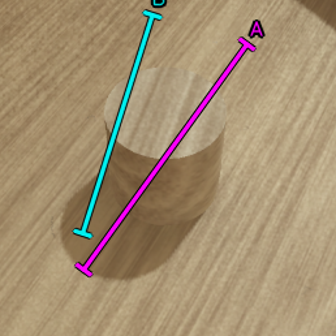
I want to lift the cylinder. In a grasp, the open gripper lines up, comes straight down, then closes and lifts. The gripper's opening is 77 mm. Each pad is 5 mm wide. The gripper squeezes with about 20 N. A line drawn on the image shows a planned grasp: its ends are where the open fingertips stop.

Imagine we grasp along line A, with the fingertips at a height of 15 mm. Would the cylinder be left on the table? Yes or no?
No
